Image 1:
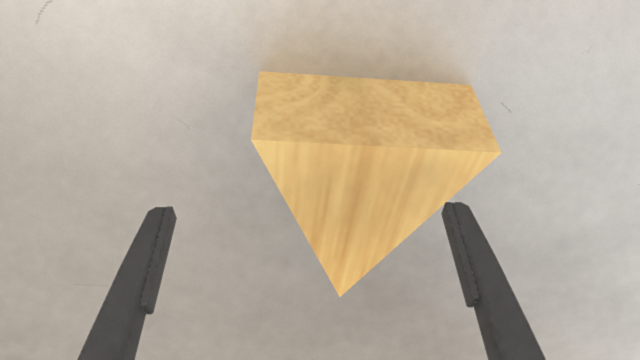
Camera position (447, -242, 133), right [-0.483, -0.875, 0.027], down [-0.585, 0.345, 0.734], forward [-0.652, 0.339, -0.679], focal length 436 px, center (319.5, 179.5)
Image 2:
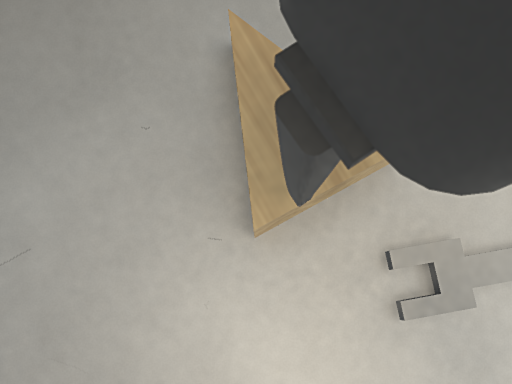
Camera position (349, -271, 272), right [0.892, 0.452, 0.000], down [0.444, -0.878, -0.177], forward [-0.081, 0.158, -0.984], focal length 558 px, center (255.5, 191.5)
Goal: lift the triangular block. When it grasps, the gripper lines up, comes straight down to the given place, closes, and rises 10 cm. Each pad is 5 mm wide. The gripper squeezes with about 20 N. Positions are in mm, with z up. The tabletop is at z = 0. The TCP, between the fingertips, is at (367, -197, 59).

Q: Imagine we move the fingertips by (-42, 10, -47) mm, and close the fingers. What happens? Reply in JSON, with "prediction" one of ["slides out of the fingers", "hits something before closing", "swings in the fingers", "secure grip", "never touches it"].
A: {"prediction": "secure grip"}

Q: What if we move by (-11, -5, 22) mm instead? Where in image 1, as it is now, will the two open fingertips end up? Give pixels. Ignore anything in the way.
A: (203, 299) and (493, 293)

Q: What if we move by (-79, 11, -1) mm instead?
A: (294, 325) and (475, 321)

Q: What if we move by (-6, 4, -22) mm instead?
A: (193, 170) and (421, 167)

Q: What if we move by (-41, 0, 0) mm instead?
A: (263, 279) and (479, 274)
